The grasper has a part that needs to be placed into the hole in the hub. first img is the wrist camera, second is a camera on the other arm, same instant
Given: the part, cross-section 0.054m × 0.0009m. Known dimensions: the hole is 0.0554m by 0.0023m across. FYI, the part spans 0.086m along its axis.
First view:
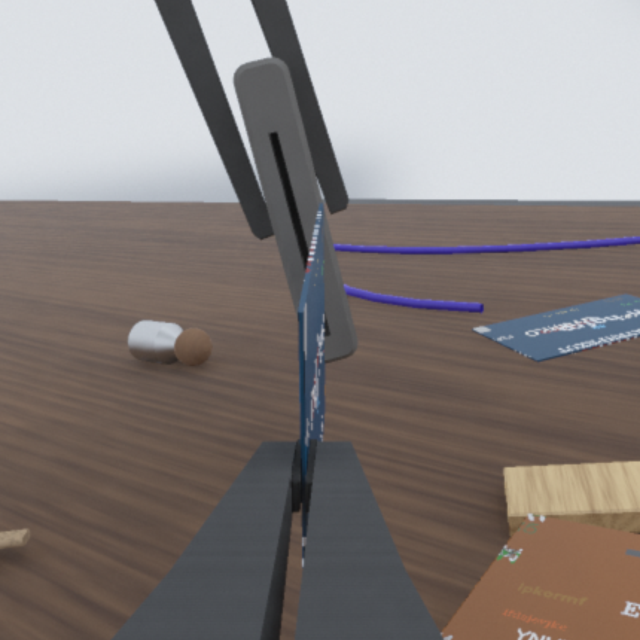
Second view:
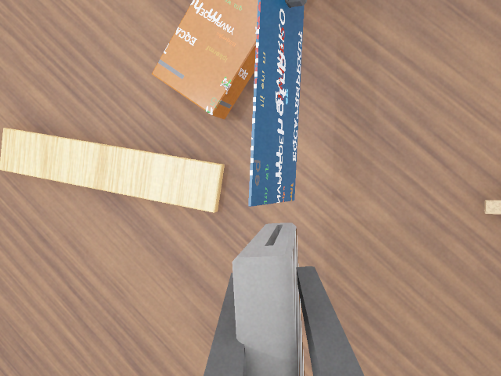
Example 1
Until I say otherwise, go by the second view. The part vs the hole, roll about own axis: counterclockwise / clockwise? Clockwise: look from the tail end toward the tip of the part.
clockwise
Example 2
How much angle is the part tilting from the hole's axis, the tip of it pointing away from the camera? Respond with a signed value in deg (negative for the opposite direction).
1
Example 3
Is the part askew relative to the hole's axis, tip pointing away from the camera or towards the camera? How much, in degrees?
1° away
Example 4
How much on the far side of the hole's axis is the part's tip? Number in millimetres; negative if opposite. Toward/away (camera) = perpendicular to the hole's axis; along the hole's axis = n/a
17.1
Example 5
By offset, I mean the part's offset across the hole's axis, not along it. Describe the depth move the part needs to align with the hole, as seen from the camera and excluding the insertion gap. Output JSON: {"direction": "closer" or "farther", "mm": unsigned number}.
{"direction": "closer", "mm": 17.1}
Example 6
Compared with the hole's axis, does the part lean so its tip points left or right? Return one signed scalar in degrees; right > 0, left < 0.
-6
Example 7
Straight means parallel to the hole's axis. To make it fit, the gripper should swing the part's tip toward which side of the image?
Right
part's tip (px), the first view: [322, 308]
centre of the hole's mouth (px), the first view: [300, 237]
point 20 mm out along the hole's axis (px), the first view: [304, 255]
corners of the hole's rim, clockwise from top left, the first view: [268, 133], [277, 131], [330, 335], [322, 337]
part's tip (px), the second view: [275, 203]
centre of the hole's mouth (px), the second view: [275, 233]
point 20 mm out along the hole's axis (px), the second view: [272, 174]
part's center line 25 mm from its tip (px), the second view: [278, 137]
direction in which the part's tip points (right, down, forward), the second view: [-0.05, 1.00, 0.02]
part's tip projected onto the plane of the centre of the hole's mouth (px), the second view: [276, 227]
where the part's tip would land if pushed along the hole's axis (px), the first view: [320, 298]
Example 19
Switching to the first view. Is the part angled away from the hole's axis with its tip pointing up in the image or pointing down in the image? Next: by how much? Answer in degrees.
1° up
